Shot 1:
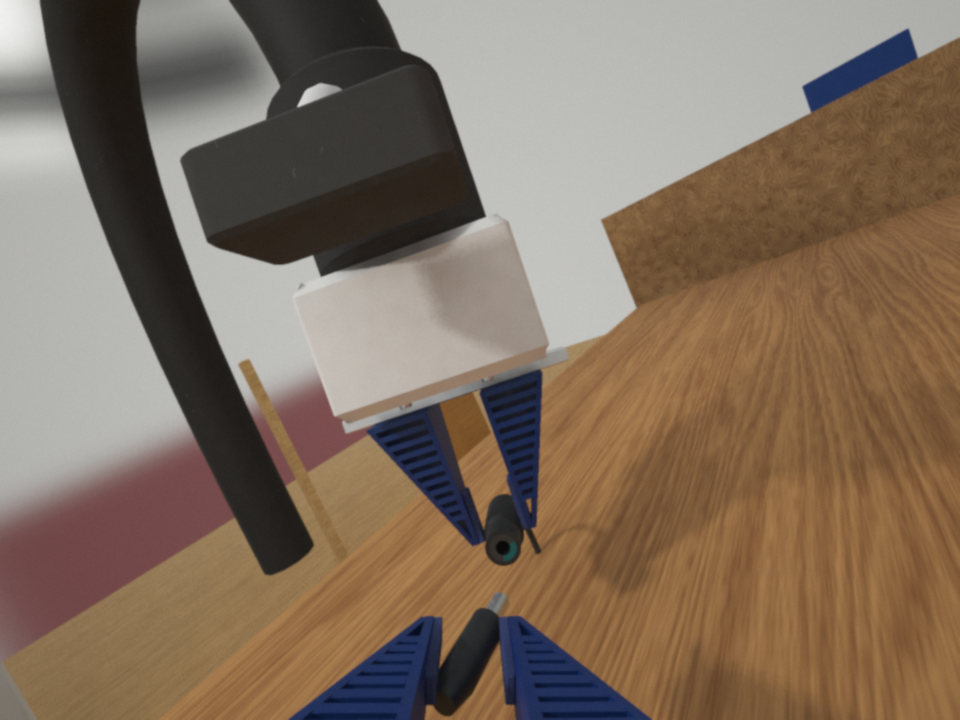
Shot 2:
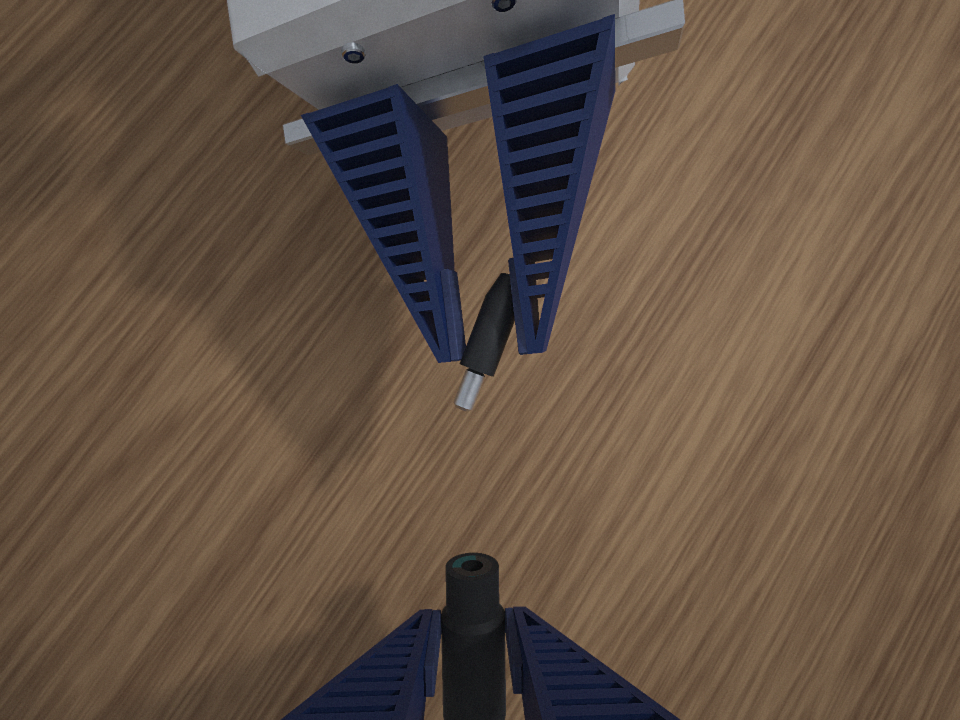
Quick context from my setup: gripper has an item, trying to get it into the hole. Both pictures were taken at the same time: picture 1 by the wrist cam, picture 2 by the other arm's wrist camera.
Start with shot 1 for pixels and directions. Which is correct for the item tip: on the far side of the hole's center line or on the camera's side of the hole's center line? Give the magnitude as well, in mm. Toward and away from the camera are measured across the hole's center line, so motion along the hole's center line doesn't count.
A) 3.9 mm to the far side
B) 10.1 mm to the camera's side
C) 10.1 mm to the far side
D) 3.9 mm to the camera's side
D
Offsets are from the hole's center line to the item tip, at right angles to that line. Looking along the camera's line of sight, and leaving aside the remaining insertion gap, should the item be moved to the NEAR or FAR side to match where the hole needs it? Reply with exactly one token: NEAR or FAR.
FAR
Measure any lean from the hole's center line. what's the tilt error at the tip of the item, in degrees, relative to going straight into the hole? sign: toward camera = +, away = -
+10.3°
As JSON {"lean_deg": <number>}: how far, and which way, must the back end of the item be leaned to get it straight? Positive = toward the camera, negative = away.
{"lean_deg": 10.3}
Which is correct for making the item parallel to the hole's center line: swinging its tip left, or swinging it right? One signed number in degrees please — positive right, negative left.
-19.4
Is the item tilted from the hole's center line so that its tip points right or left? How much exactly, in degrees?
19.4° right
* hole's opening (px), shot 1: (503, 547)
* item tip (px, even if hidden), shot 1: (502, 598)
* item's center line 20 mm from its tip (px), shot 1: (474, 647)
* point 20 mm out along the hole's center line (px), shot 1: (501, 572)
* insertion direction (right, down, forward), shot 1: [0.08, 0.00, 1.00]
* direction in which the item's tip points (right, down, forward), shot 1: [0.41, -0.15, 0.90]
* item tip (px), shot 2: (461, 408)
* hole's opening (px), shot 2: (472, 565)
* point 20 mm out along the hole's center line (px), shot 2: (471, 494)
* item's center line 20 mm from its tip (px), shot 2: (488, 338)
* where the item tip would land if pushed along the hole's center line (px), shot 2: (464, 572)
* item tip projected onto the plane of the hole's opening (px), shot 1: (505, 538)
